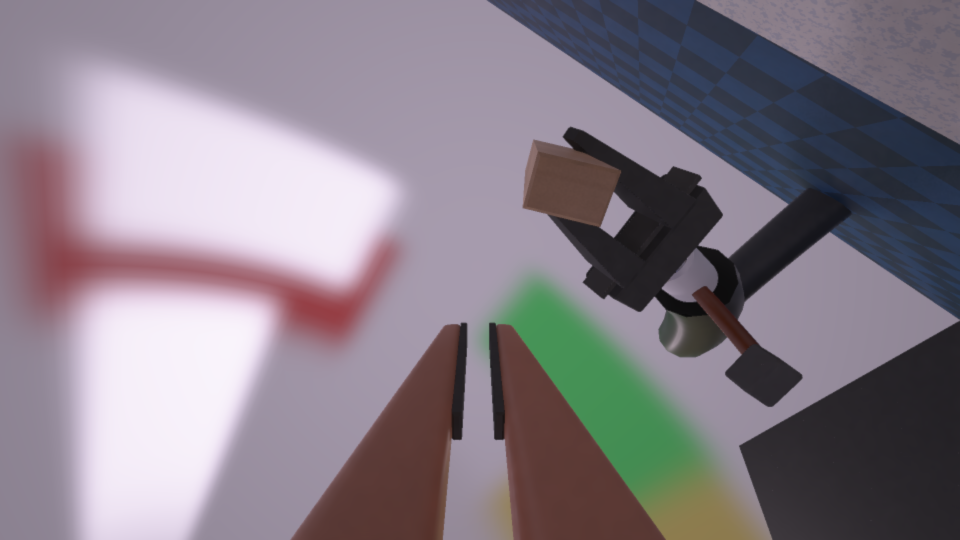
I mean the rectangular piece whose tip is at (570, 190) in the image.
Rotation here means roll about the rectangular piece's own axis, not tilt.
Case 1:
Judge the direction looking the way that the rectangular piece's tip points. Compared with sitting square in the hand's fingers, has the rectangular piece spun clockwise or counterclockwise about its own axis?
Clockwise

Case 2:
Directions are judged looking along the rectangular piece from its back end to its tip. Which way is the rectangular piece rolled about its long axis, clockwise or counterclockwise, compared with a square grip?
Clockwise

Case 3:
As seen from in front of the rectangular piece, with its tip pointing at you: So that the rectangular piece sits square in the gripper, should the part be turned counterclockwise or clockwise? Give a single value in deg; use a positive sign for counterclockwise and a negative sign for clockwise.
-20

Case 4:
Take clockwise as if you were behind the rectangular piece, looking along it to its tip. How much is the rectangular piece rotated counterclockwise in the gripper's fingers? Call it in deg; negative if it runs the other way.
-20
